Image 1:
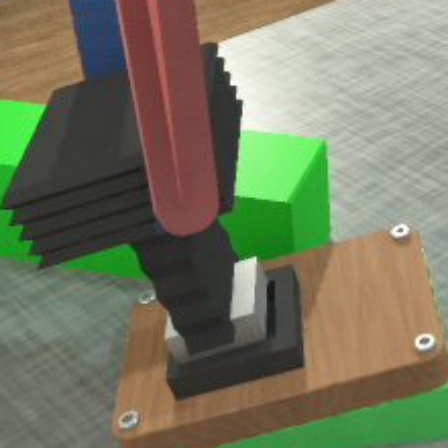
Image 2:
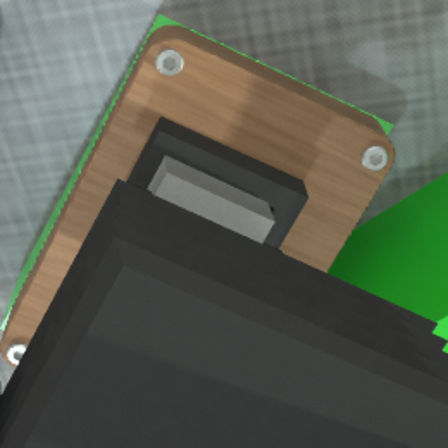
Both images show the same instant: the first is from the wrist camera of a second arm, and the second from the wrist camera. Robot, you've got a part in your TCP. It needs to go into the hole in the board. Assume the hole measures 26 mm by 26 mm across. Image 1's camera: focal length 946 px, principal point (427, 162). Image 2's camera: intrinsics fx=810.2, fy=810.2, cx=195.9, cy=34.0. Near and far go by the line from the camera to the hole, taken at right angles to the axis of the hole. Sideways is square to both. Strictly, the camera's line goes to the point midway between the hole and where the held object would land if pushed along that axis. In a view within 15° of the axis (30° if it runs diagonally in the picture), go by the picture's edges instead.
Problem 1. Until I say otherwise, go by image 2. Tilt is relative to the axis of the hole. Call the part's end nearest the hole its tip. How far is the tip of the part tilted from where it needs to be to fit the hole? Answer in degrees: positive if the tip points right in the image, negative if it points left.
-3°
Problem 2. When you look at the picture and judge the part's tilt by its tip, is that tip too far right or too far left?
The tip is too far left.
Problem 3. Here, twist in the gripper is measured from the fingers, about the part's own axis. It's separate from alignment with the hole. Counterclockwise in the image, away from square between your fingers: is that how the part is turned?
No
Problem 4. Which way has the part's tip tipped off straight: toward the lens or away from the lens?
Away from the lens, by 3°.
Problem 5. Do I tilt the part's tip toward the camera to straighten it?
Yes.
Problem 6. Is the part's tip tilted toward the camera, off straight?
No.
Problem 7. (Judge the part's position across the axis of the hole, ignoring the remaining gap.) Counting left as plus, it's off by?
1.7 mm
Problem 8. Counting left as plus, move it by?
-1.7 mm
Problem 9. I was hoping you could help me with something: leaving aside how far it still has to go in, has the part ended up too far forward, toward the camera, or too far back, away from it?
forward
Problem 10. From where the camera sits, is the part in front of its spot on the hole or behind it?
in front
